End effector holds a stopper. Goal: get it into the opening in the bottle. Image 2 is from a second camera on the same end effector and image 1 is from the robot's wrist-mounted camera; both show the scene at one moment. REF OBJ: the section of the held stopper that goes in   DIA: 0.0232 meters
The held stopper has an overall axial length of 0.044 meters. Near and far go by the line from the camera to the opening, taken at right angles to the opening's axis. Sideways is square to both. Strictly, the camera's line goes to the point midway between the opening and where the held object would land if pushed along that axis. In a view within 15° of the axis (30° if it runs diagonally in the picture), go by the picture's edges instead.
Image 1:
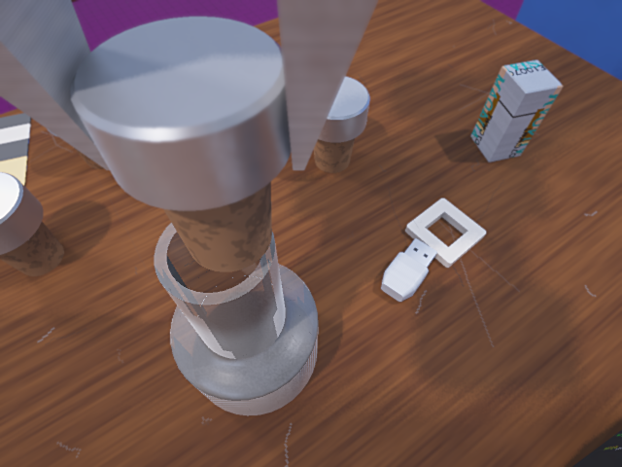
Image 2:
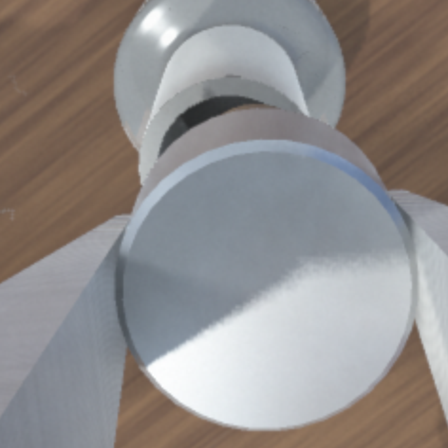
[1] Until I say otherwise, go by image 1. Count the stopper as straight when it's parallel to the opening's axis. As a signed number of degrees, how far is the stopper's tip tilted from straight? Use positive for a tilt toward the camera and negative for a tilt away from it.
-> +3°

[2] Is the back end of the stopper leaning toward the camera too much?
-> No

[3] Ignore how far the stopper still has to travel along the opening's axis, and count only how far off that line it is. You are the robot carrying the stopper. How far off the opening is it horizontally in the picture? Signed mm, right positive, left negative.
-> +4.4 mm

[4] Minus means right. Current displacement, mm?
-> -4.4 mm

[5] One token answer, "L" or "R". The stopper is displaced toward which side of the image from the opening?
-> R
